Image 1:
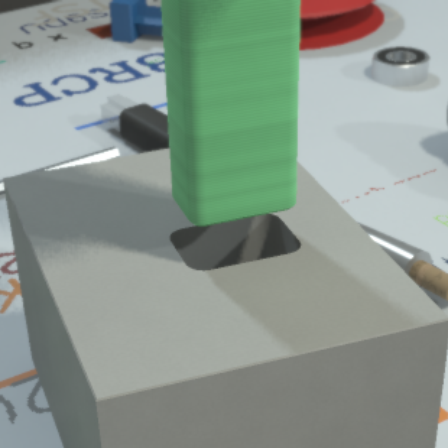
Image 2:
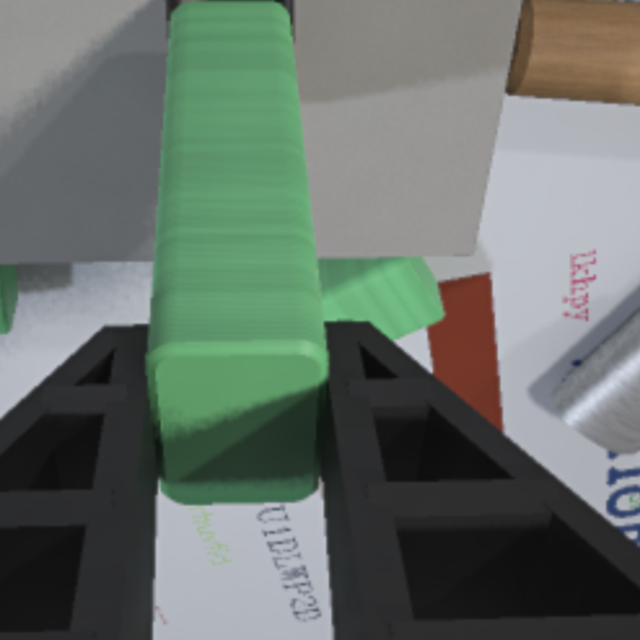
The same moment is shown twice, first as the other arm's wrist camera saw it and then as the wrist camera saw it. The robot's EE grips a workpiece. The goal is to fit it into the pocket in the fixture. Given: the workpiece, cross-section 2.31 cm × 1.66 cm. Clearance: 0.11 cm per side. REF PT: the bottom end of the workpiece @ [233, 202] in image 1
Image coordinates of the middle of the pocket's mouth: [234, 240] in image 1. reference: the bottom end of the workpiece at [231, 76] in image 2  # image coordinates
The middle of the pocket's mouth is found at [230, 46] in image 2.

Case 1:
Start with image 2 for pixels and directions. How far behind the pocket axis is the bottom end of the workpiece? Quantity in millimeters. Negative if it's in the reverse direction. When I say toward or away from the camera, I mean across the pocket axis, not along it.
0.0
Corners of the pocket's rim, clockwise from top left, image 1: [164, 231], [273, 210], [307, 249], [191, 273]
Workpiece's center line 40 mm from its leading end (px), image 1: [229, 8]
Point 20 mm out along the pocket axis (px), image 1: [232, 153]
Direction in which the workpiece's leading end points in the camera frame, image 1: [0.05, 0.80, 0.60]
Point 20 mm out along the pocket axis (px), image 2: [232, 115]
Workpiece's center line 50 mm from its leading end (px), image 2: [236, 303]
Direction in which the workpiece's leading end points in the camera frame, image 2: [-0.04, -0.71, 0.71]
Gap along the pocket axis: 9.1 mm
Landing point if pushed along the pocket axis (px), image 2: [230, 46]
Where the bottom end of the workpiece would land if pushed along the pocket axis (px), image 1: [234, 240]
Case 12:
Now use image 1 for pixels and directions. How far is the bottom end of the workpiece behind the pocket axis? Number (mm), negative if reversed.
0.0
